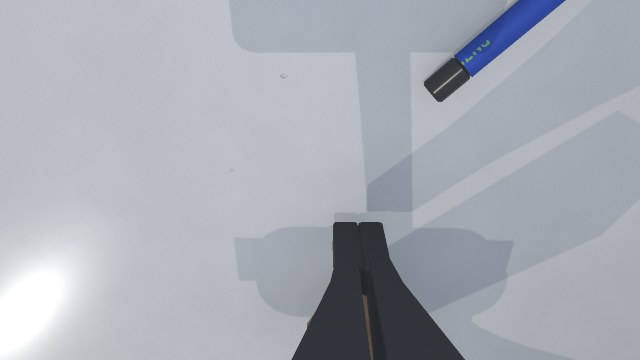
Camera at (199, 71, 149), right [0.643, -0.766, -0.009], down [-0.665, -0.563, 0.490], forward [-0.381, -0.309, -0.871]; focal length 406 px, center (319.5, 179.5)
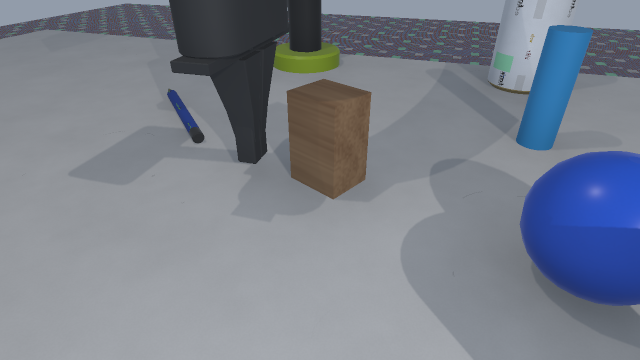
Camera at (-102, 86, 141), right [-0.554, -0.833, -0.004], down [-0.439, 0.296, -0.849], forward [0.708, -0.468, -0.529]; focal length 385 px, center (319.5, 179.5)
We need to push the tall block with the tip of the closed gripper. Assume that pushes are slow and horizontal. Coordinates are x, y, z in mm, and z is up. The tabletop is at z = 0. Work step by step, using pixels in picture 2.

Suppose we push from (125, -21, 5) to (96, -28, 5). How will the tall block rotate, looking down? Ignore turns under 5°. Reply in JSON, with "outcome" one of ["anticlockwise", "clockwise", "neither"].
Center of mass: (328, 137)
Path: (272, 159) to (301, 173)
Looking along the push, its line passes 14 mm right of the center of mass.
Pushing on the right turns it counterclockwise.
Answer: {"outcome": "anticlockwise"}
